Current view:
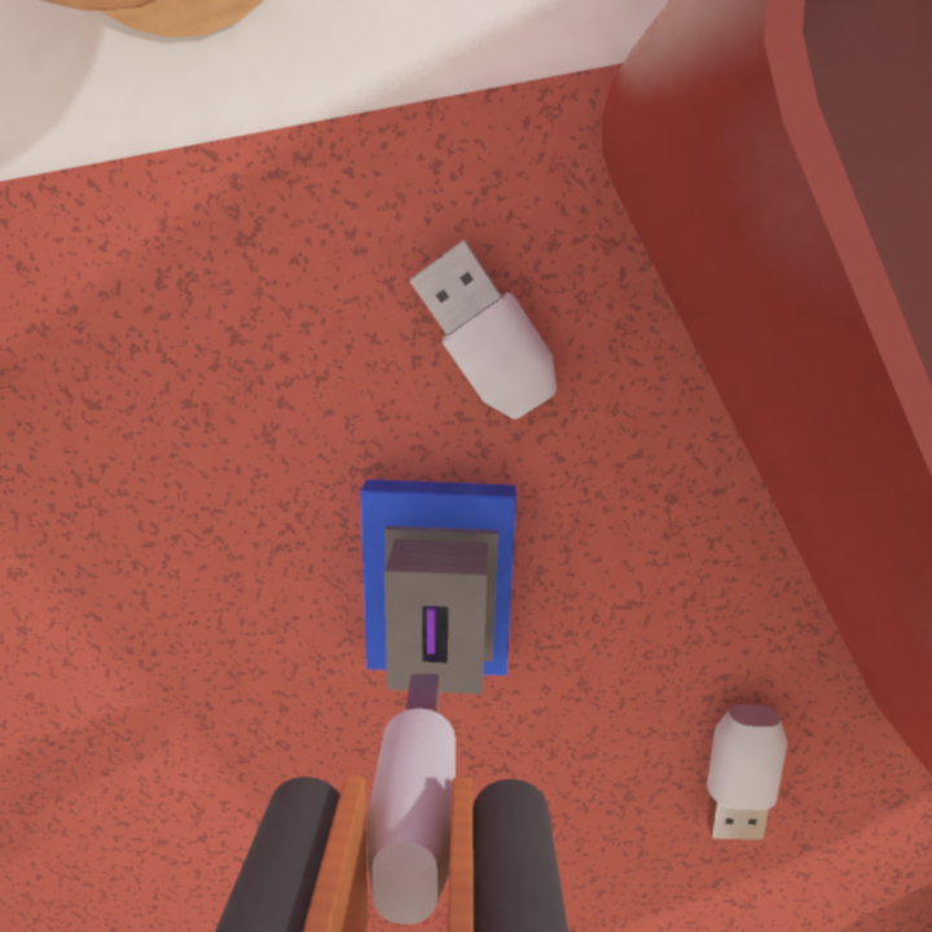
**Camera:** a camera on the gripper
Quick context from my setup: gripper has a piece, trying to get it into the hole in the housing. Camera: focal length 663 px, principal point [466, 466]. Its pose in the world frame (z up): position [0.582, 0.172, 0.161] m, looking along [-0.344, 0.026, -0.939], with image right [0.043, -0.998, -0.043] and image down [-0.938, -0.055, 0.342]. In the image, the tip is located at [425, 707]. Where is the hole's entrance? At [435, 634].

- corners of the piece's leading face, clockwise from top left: [410, 672], [439, 673], [438, 740], [411, 740]
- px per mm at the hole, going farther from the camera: 4.5
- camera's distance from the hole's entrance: 12.8 cm
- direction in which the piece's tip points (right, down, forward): [0.00, -0.21, 0.98]
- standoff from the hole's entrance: 18.8 mm
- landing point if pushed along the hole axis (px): [435, 638]

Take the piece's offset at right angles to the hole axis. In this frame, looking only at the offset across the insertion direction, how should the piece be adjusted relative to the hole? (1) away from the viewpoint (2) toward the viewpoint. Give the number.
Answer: 2

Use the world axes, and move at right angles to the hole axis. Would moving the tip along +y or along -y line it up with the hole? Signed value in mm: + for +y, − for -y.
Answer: 0.0

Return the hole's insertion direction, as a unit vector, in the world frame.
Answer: [0.00, 0.00, -1.00]

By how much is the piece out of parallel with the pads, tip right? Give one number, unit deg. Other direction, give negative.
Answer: 0

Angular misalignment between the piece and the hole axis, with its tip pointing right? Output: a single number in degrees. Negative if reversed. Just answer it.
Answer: -1

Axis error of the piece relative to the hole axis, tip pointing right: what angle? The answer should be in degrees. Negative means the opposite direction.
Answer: -1

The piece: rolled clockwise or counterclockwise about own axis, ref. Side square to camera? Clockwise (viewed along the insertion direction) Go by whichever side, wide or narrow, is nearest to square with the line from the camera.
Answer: counterclockwise

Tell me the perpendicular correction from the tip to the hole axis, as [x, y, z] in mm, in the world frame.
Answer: [0.8, 0.0, 0.0]

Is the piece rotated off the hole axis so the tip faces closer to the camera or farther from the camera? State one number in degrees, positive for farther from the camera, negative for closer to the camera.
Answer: +8

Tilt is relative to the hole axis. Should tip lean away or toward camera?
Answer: toward
